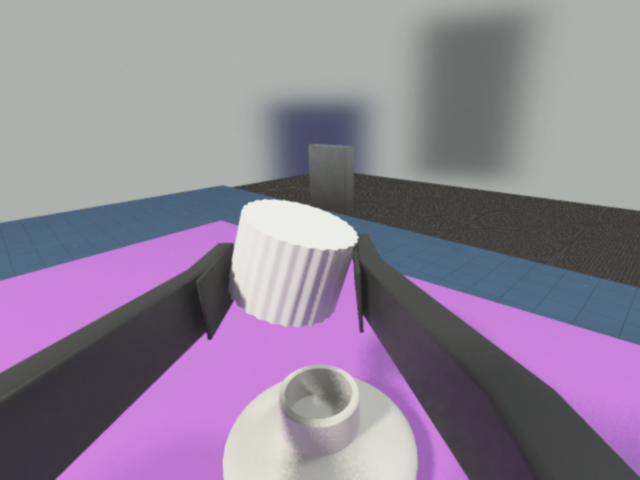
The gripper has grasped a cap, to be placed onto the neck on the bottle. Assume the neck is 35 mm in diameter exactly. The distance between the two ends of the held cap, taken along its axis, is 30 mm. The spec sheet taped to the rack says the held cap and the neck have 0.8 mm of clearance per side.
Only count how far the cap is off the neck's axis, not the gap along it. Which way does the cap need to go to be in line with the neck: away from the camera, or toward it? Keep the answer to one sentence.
It needs to go toward the camera.

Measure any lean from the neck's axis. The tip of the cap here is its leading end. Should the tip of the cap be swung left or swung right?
It should be swung right.

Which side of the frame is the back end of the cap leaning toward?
Right

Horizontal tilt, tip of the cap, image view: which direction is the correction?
Right

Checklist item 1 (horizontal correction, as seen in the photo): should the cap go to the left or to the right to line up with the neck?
Right

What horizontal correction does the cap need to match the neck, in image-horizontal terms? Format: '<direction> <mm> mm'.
right 12 mm

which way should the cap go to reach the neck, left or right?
right

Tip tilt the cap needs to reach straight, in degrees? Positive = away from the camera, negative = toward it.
-4°

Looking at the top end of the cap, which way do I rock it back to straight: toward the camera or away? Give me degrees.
Away from the camera, 4°
